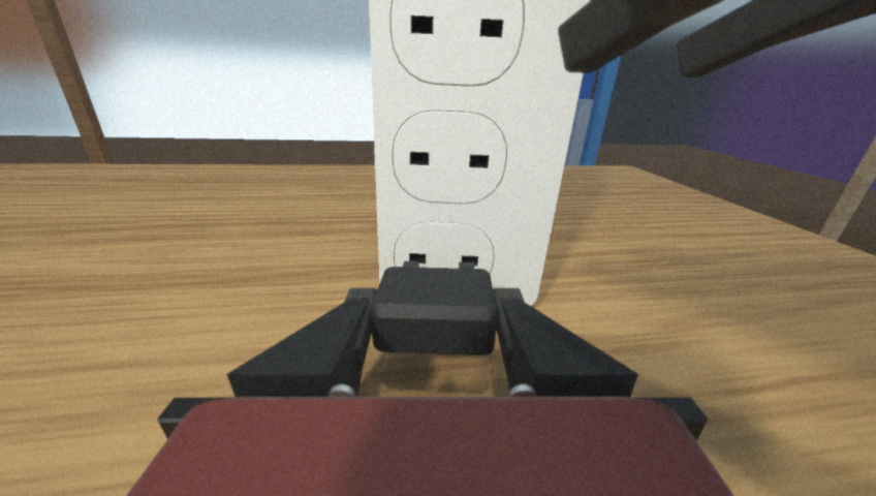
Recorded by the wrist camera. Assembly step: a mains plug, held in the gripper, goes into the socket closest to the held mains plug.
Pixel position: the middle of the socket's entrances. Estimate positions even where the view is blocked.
(443, 259)

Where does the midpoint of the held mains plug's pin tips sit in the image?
(439, 265)

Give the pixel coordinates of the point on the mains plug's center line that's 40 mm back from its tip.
(433, 329)

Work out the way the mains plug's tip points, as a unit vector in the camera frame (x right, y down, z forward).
[0.05, -0.44, 0.90]

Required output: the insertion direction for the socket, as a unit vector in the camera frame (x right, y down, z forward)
[0.02, -0.44, 0.90]

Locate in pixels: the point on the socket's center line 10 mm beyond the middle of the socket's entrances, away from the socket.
(443, 271)

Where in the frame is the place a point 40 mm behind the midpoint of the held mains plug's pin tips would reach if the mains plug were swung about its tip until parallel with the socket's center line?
(437, 330)

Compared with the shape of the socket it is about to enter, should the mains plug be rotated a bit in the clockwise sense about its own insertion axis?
Yes

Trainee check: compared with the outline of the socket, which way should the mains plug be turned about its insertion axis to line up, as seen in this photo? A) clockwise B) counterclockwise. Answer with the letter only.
A

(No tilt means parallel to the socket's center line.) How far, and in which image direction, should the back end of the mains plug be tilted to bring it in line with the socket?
2° to the right

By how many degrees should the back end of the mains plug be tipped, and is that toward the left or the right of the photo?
2°, toward the right.

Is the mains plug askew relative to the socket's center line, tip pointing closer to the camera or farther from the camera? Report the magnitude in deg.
0 deg

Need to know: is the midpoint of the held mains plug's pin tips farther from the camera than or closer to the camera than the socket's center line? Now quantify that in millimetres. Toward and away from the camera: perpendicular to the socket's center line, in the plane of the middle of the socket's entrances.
closer, 1 mm

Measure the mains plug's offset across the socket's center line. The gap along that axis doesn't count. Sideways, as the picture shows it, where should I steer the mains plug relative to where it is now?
Further right

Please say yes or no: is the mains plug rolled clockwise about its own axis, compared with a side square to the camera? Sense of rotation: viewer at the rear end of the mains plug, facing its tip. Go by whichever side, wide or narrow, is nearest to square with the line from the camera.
no
